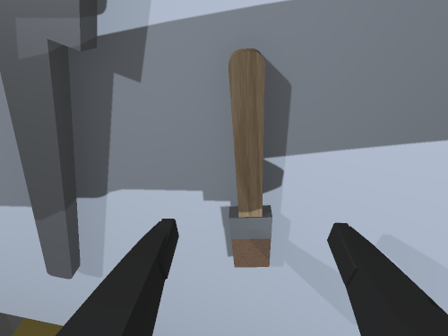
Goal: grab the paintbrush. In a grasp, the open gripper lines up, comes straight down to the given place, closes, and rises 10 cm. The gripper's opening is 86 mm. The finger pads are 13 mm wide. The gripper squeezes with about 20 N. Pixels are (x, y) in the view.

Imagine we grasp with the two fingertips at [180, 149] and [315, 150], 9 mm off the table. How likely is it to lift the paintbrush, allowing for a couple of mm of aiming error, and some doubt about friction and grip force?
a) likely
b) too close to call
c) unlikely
a
